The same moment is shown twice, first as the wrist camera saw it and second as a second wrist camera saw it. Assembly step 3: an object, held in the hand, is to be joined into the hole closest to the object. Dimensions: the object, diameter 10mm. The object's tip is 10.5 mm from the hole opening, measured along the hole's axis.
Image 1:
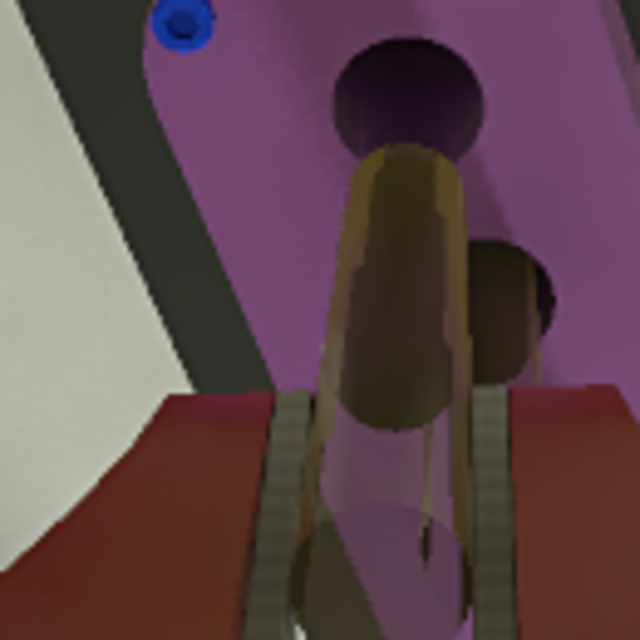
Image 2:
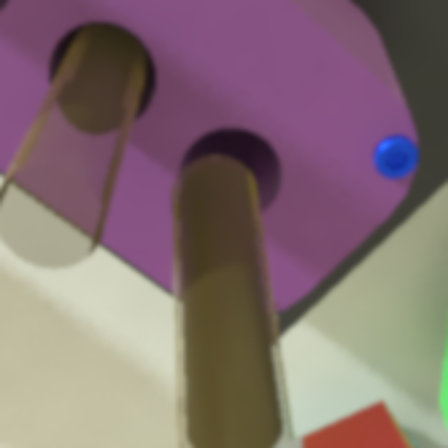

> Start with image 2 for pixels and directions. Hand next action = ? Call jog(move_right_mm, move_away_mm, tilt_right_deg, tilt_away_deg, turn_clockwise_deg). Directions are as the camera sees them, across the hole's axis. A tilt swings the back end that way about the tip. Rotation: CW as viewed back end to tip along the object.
jog(2.0, 2.9, -5, -7, 0)
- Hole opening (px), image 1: [408, 108]
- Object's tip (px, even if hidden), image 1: [406, 197]
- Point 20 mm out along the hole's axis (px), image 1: [403, 209]
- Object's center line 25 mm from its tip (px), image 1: [399, 299]
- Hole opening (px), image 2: [230, 177]
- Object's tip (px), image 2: [213, 189]
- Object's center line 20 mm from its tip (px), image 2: [222, 294]
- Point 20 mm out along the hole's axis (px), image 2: [227, 250]
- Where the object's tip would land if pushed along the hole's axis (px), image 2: [216, 154]
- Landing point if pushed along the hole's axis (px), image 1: [408, 145]
